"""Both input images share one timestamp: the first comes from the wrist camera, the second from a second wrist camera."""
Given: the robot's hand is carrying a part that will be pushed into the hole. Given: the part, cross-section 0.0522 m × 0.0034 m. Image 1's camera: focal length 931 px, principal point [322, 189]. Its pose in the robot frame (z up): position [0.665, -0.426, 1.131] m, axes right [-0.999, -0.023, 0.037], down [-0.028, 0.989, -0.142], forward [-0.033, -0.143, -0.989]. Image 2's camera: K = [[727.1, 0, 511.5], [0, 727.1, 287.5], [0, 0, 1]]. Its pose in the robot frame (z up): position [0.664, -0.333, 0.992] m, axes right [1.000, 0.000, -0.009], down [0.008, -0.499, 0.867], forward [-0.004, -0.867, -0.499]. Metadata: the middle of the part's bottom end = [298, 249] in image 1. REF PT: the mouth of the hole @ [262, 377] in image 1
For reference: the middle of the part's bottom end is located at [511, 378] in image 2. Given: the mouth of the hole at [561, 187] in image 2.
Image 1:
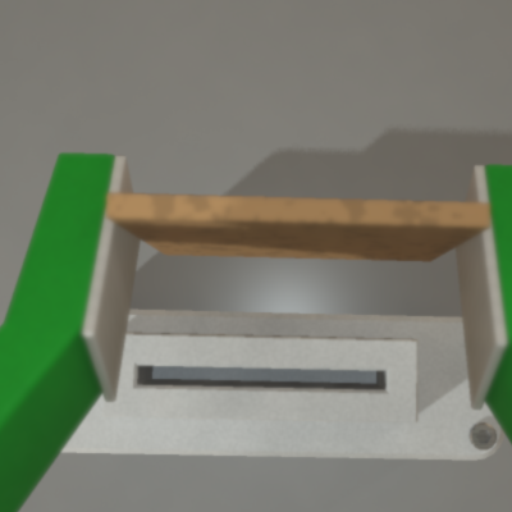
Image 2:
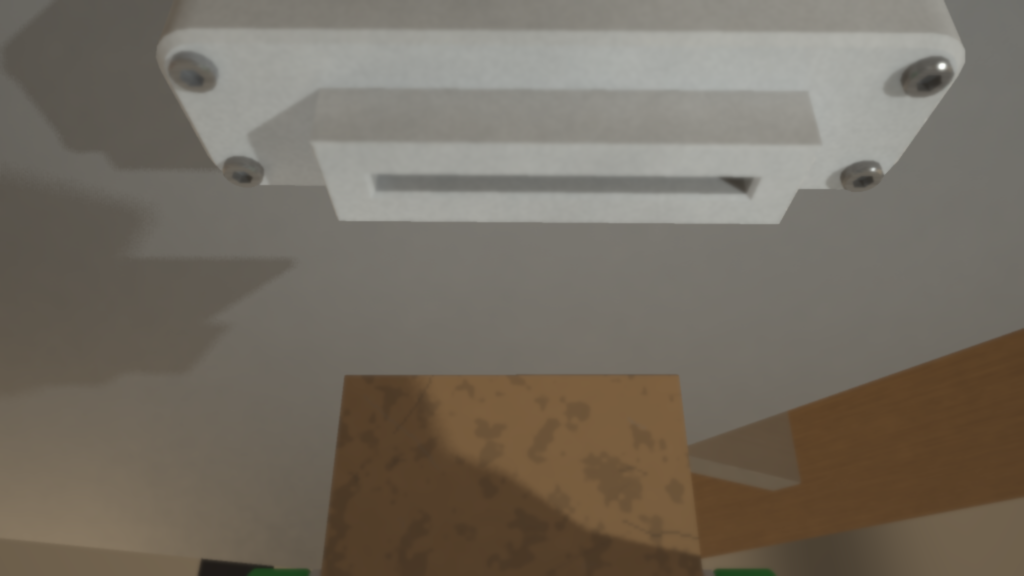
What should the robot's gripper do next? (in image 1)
Move the part 7.4 mm left and 25.8 mm down in the image. Then slide it straight in.
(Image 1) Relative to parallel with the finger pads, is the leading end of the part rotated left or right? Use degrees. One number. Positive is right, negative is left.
0
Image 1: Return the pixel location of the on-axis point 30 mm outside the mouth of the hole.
[257, 387]
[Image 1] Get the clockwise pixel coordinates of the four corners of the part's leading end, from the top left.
[166, 237], [430, 244], [430, 261], [165, 255]
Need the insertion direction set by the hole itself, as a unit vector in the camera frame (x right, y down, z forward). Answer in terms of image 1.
[-0.04, 0.14, 0.99]
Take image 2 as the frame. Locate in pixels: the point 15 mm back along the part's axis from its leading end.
[511, 472]
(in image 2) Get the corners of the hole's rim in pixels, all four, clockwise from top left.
[369, 177], [755, 180], [747, 197], [374, 195]
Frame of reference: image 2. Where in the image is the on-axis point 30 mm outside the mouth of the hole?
[567, 389]
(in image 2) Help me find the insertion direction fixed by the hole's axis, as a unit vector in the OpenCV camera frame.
[0.01, -0.87, 0.50]
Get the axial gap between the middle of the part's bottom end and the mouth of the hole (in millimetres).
17.7
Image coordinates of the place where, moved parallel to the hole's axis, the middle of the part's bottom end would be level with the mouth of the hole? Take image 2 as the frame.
[512, 281]
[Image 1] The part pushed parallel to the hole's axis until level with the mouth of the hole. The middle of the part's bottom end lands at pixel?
[297, 256]
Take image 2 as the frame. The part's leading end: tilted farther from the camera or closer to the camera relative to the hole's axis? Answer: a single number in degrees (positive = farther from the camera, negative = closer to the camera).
-1
